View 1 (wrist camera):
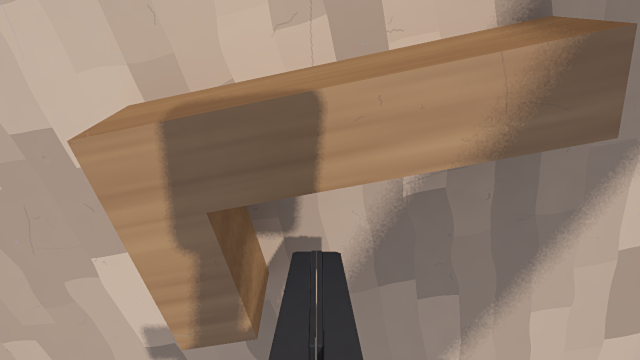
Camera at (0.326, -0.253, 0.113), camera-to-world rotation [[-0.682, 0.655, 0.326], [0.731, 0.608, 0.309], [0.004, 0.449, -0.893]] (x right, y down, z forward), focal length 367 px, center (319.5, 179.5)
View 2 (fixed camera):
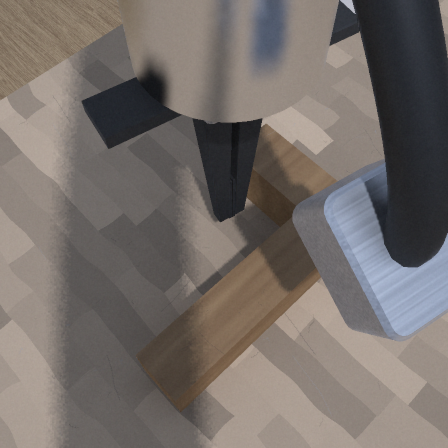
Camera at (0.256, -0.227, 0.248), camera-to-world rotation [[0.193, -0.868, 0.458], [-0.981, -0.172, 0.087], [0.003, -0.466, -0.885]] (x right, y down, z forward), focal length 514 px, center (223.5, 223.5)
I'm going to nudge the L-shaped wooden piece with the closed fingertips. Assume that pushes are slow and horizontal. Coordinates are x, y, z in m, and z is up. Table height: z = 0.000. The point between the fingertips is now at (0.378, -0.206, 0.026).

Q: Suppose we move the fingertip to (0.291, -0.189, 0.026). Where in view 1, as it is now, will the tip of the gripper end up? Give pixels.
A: (622, 82)

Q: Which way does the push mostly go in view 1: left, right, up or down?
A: right

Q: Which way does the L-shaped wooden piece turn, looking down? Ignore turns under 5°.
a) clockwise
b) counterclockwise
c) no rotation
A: b
